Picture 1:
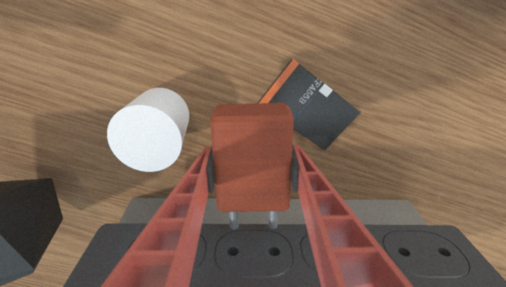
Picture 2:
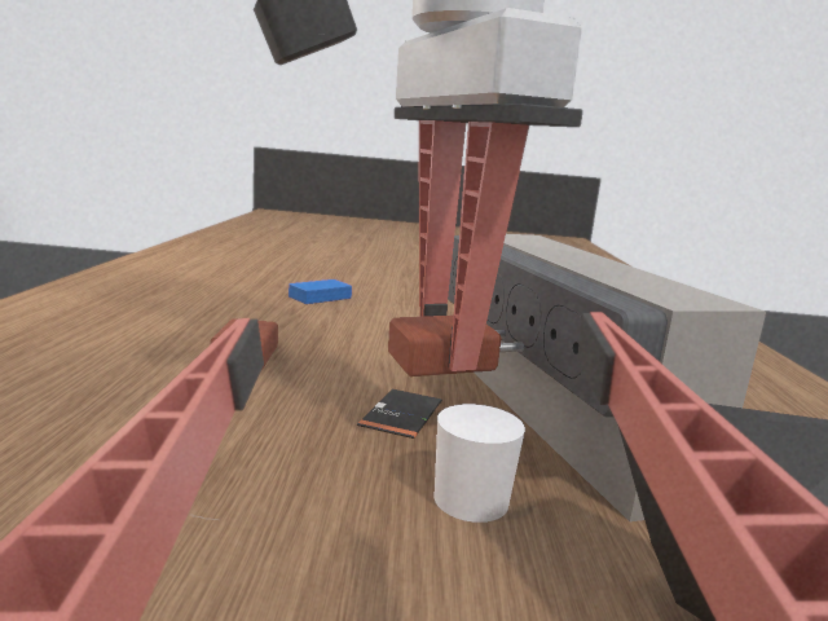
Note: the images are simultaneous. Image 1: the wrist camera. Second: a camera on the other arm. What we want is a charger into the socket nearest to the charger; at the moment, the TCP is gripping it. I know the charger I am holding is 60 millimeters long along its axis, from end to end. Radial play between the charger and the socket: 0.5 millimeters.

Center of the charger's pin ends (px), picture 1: [253, 226]
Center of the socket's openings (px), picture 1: [253, 251]
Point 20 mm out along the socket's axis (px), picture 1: [255, 216]
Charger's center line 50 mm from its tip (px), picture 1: [252, 132]
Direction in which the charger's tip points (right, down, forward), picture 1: [0.02, 0.91, 0.42]
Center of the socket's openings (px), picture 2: [522, 315]
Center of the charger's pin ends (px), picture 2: [513, 340]
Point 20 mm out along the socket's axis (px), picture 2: [485, 315]
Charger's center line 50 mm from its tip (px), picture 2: [419, 345]
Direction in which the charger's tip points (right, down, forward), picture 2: [0.94, -0.03, 0.34]
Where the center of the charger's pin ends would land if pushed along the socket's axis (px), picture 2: [518, 339]
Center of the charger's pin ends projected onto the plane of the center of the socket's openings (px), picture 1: [253, 231]
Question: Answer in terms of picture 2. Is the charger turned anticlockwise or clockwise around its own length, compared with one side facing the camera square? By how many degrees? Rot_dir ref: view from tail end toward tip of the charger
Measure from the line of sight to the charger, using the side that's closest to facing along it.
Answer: Clockwise, 21 degrees
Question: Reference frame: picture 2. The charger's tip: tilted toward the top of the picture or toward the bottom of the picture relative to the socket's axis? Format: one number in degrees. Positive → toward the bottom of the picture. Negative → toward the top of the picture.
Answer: -2
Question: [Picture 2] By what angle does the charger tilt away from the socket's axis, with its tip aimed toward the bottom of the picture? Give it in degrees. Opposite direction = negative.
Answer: -2
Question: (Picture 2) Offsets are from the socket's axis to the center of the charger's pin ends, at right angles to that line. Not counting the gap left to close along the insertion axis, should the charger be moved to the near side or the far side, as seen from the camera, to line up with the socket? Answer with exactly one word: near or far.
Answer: near
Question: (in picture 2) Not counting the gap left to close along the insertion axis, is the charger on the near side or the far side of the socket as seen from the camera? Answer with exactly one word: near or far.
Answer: far
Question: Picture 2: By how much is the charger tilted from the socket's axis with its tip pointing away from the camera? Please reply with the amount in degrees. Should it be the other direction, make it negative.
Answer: 2
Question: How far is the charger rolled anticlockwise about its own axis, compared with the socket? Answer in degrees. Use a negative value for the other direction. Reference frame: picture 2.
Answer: -1
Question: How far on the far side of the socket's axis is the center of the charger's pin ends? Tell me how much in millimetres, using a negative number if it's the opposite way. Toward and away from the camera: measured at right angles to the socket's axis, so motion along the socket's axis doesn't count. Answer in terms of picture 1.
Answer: 12.9
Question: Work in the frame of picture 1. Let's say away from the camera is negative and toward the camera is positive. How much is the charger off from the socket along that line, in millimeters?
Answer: -12.9 mm
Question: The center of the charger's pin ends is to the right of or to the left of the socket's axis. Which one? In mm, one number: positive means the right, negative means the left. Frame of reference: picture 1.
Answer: -0.5
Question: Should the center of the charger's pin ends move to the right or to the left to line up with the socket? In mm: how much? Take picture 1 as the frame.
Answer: Right, 0.5 mm
